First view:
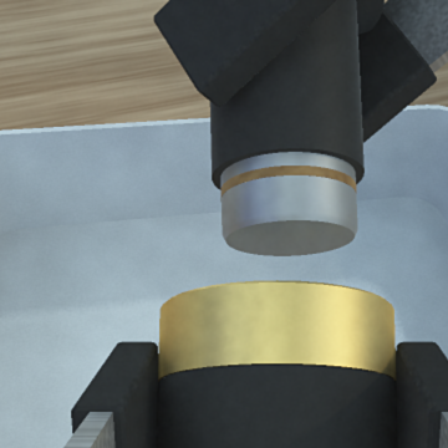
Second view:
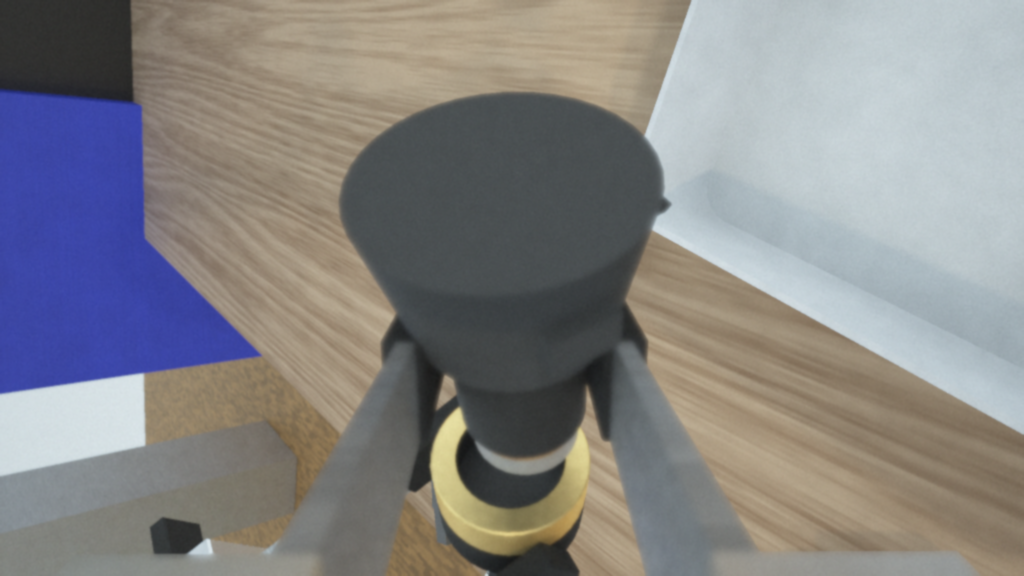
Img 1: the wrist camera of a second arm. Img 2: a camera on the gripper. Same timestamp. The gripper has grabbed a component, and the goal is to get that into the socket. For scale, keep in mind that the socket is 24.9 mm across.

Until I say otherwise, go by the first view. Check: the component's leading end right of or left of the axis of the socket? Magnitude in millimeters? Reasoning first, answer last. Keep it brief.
Tip at (290, 239), socket at (277, 312)
Gap along the axis ≈ 12.6 mm
Pushed straight in, it lands at (290, 316)
Its miss has a component of 13.3 px right
Scale that way ≈ 6.39 px/mm
Offset = 13.3 / 6.39 = 2.1 mm
So: right, 2.1 mm
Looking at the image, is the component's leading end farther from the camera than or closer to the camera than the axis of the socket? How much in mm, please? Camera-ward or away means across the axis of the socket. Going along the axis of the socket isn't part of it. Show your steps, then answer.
The first view: tip at (290, 239), socket at (277, 312)
The second view: tip at (526, 428), socket at (510, 455)
Let g be the gap along the axis, d the offset away from the first view's camera, and s the offset to the right in the first view
s ≈ 2.1 mm
In the first view it looks 11.6 mm out along the axis: 0.97 g - 0.24 d = 11.6
In the second view it looks 3.3 mm across the axis (right is positive): 0.89 d + 0.45 s = 3.3
Solving: g = 12.6 mm, d = 2.6 mm
So: farther, 2.6 mm
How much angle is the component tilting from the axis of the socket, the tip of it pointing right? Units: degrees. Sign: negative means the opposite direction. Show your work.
Tip at (290, 239)
20 mm back along its center line: (285, 120)
If it were straight, that would be at (289, 123)
The difference has a component of 3.9 px left
At about 6.08 px/mm, that's 3.9 / 6.08 = 0.6 mm
Its tail end leans asin(0.6 / 20) = 2° that way, so its tip points right
So: +2
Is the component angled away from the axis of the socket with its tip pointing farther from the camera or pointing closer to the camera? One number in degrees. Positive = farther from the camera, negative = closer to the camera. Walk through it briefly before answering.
Tip at (290, 239)
20 mm back along its center line: (285, 120)
If it were straight, that would be at (289, 123)
The difference has a component of 3.2 px closer to the camera
At about 2.88 px/mm, that's 3.2 / 2.88 = 1.1 mm
Its tail end leans asin(1.1 / 20) = 3° that way, so its tip points farther from the camera
So: +3
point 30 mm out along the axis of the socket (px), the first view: (277, 131)
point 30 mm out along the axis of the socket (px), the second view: (509, 378)
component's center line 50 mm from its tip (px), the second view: (508, 258)
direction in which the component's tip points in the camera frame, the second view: [0.07, 0.67, 0.74]
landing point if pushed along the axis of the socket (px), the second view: (525, 457)
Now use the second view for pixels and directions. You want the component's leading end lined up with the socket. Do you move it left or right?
left
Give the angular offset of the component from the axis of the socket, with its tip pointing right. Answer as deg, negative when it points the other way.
+4
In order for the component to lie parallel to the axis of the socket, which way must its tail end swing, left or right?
right
